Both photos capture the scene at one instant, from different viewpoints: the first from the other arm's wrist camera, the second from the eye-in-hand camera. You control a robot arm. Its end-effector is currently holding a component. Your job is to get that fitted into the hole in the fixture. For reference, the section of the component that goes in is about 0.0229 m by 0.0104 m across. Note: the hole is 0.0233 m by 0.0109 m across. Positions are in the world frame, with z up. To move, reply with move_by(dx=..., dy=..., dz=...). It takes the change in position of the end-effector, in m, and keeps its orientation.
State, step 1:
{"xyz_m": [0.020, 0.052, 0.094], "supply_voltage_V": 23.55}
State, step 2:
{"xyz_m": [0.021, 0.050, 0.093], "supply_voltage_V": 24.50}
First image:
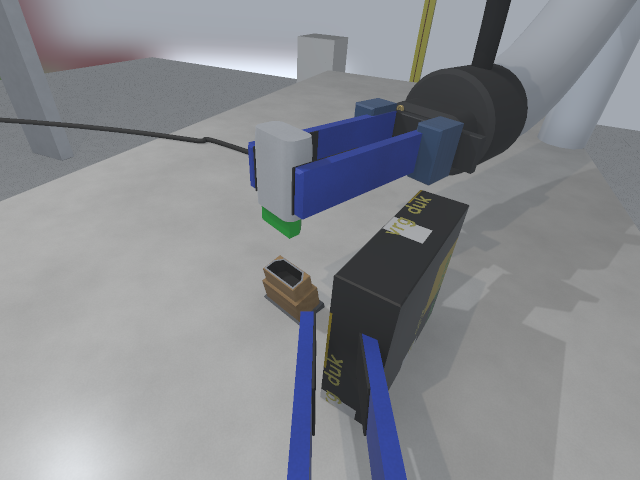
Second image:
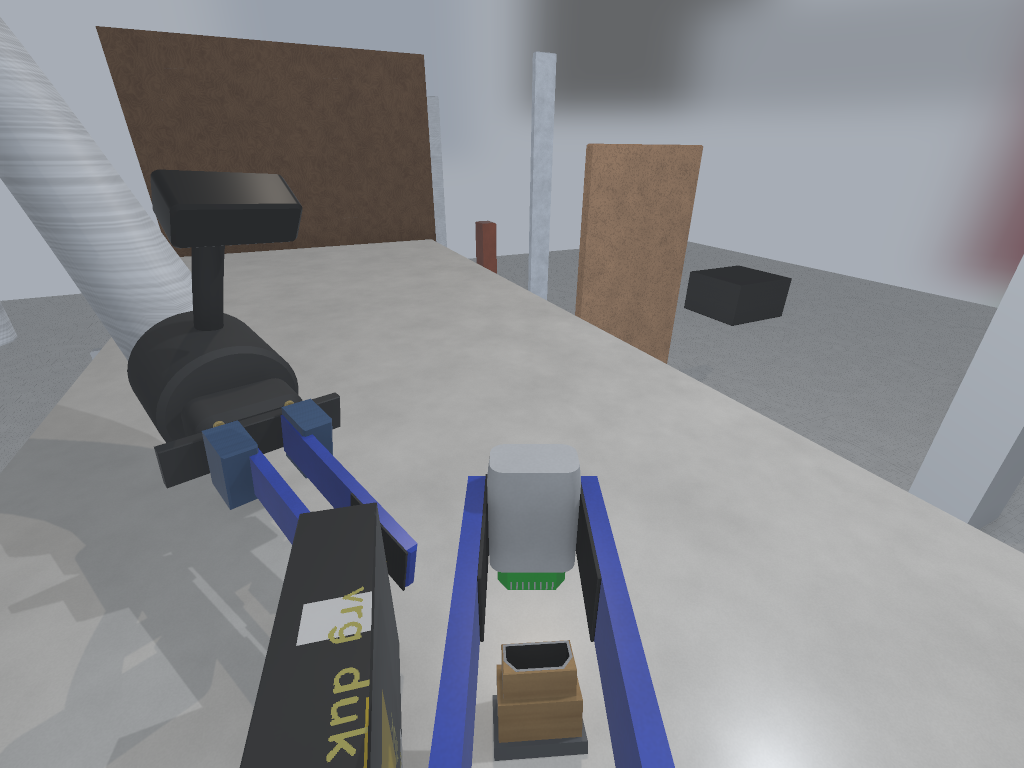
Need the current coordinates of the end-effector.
[0.021, 0.050, 0.093]
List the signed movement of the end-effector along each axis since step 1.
[0.001, -0.002, -0.001]
